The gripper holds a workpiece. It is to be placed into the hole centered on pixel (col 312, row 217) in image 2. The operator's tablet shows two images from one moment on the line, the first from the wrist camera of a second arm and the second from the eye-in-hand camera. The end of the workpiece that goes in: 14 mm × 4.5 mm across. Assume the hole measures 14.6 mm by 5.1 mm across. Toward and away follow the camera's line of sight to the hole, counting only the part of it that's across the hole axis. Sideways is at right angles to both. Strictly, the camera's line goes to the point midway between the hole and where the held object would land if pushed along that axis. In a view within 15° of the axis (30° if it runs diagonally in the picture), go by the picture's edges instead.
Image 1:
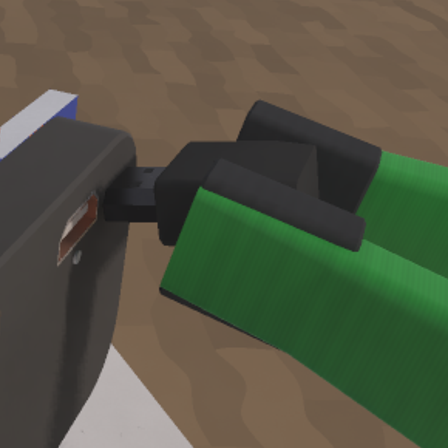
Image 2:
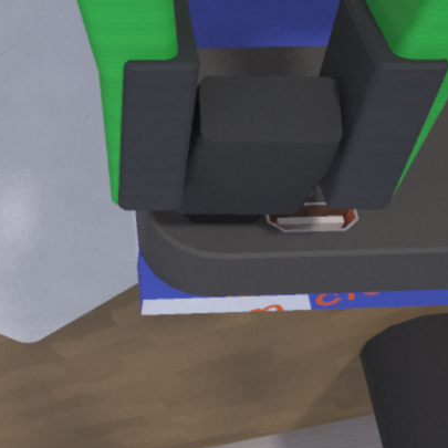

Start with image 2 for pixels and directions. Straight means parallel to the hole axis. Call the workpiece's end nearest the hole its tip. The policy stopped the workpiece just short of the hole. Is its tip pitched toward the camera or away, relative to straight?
Its tip is pitched away from the camera.
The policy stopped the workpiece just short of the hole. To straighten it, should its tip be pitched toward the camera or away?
Its tip should be pitched toward the camera.
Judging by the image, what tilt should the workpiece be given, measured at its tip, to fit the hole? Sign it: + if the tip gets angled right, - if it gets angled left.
6°
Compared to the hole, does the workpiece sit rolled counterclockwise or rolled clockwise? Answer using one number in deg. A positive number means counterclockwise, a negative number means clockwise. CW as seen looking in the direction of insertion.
-2
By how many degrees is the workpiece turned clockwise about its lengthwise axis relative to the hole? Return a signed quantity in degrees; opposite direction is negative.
2
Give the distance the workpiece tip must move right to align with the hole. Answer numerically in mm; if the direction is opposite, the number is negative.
14
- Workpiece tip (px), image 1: (117, 190)
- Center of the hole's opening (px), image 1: (79, 223)
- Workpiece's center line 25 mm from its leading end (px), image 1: (282, 192)
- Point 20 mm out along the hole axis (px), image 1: (218, 261)
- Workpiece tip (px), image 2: (222, 211)
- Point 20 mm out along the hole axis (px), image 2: (355, 123)
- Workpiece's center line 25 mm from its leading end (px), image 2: (262, 125)
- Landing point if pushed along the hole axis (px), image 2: (221, 214)
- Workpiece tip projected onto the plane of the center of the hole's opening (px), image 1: (113, 189)
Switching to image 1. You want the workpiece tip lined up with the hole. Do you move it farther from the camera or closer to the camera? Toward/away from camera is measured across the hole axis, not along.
Closer
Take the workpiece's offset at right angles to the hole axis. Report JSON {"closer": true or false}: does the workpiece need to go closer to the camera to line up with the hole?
{"closer": true}
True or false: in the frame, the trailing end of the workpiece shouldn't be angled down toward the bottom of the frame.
False
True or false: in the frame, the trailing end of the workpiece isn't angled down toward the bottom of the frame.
True
